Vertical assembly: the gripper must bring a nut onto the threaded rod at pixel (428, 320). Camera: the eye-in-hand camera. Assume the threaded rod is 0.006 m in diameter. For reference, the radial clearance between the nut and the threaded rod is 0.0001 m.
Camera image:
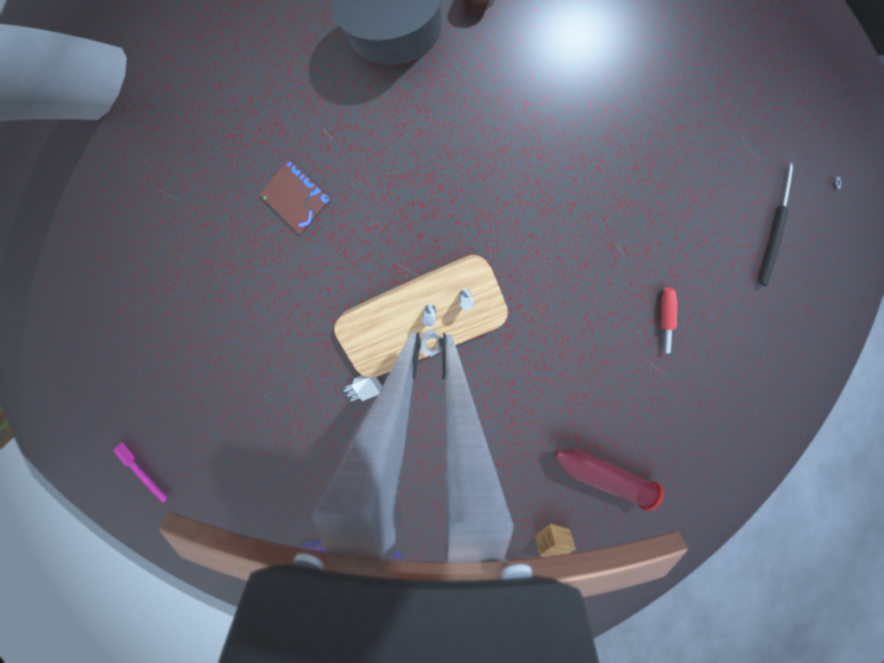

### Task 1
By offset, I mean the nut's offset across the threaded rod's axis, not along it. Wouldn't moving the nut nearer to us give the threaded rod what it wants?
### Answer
Yes
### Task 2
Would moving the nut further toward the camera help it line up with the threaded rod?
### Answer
Yes
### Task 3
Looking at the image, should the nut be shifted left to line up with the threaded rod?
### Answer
Yes
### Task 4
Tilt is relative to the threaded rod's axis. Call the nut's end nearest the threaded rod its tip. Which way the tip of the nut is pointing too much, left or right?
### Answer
It points too much to the left.
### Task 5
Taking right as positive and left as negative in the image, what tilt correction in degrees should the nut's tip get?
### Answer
15°
